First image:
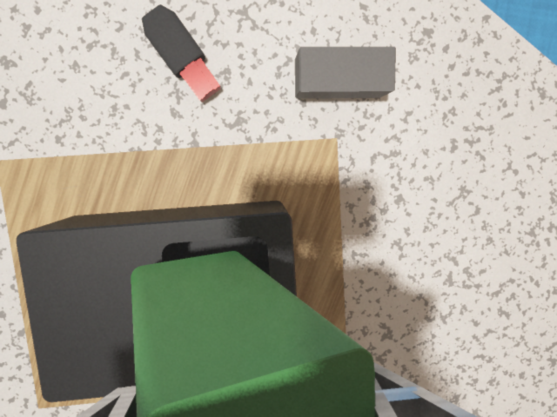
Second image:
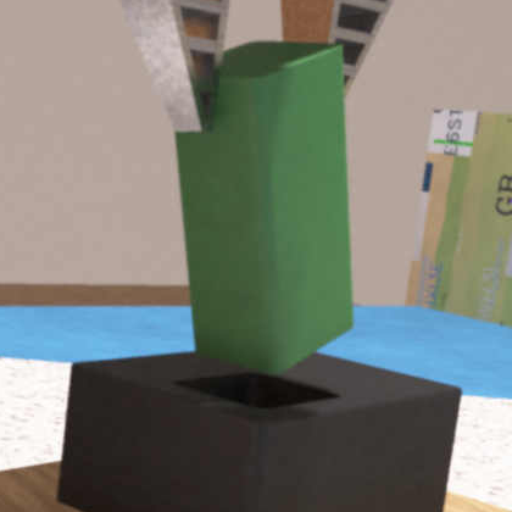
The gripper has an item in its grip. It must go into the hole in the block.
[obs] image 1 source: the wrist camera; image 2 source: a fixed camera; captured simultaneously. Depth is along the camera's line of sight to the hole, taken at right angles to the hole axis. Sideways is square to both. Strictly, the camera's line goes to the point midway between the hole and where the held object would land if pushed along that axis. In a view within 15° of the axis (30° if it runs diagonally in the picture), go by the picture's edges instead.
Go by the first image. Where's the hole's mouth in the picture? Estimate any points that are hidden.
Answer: (217, 279)

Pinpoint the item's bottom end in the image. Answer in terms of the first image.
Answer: (193, 298)

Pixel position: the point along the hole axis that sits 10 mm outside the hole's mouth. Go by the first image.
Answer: (214, 289)

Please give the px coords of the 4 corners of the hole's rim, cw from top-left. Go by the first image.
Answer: (160, 243), (266, 235), (272, 314), (169, 323)

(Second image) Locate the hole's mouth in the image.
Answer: (257, 389)

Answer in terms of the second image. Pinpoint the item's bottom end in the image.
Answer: (274, 338)

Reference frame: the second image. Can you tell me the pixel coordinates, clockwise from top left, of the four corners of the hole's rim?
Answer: (165, 382), (254, 371), (347, 396), (261, 410)

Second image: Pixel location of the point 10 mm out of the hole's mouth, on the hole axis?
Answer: (262, 351)

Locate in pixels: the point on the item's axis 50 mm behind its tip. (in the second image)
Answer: (262, 155)

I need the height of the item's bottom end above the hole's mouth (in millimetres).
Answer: 13 mm

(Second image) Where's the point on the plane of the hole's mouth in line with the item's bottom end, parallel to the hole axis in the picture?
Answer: (268, 385)

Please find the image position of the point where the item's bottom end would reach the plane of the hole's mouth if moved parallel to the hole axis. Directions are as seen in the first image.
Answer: (198, 285)

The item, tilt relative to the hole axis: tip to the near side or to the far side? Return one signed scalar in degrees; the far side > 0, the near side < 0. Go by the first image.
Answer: 8

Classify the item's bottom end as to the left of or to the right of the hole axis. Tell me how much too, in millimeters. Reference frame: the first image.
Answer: Left, 6 mm

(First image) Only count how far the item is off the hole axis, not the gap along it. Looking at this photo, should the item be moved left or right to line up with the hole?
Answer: It should be moved right.

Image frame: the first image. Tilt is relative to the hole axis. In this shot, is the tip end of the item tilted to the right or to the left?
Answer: It's tilted to the left.

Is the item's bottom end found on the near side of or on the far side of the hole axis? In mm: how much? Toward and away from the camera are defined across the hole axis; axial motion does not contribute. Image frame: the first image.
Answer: Far side, 4 mm

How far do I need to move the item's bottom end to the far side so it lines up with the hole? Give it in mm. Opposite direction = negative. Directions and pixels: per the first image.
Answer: -4

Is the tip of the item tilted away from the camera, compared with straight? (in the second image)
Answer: Yes

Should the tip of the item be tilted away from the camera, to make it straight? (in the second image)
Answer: No
